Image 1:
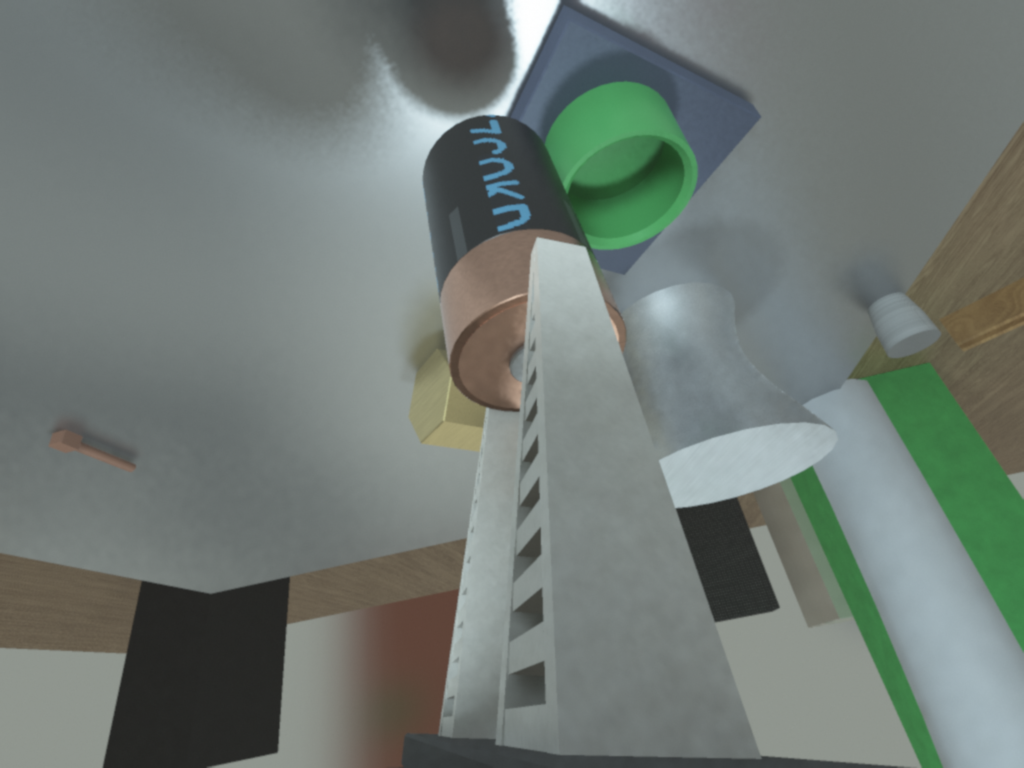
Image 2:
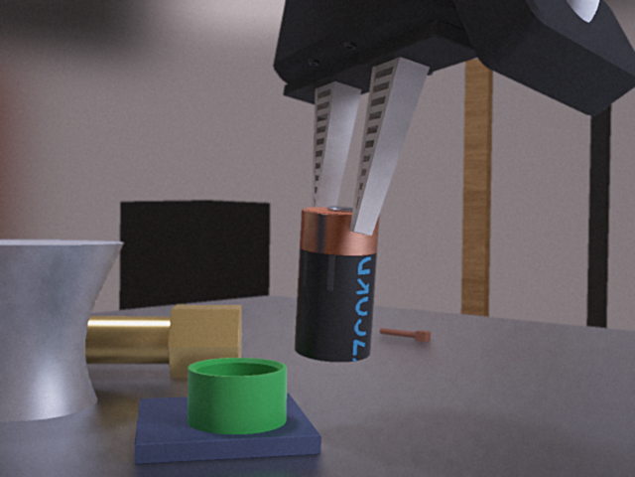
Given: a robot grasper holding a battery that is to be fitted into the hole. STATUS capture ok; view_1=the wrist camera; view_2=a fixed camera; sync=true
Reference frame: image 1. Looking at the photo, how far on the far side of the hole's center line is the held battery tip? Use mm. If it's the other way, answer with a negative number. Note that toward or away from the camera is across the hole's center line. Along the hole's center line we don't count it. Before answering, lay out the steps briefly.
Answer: Image 1: leading end at (488, 180), hole at (626, 196)
Image 2: leading end at (332, 351), hole at (237, 366)
Let g be the gap along the axis, d the offset away from image 1's camera, and s the offset to the right in image 1
s ≈ -33.8 mm
In image 1 it looks -18.6 mm out along the axis: 0.69 g + 0.72 d + 0.11 s = -18.6
In image 2 it looks 6.1 mm out along the axis: 0.98 g + 0.12 d - 0.15 s = 6.1
Solving: g = 4.1 mm, d = -24.6 mm
Answer: -24.6
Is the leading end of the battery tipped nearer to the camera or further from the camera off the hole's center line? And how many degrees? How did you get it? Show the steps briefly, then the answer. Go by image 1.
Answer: Leading end at (488, 180)
30 mm back along its center line: (509, 254)
If it were straight, that would be at (504, 266)
The difference has a component of 9.6 px nearer to the camera
At about 3.3 px/mm, that's 9.6 / 3.3 = 2.9 mm
Its tail end leans asin(2.9 / 30) = 6° that way, so its leading end points further from the camera
Answer: further, 6°
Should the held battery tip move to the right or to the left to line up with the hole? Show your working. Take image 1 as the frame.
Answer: Leading end at (488, 180), hole at (626, 196)
Gap along the axis ≈ 4.2 mm
Pushed straight in, it lands at (486, 170)
Its miss has a component of 126.8 px to the left
Scale that way ≈ 3.75 px/mm
Offset = 126.8 / 3.75 = 33.8 mm
Answer: right
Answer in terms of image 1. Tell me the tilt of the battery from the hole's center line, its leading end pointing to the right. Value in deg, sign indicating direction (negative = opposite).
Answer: -4
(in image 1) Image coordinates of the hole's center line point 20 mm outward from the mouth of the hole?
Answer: (646, 245)
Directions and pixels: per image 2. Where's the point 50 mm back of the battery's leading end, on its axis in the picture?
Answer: (339, 236)
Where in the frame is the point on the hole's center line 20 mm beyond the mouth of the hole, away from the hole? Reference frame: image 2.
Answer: (238, 318)
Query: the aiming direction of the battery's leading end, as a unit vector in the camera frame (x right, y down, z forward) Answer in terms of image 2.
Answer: [-0.05, 0.99, 0.13]
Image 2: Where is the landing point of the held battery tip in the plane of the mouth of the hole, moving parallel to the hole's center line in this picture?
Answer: (332, 361)
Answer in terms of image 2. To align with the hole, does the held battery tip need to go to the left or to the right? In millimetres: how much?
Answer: left, 39.8 mm
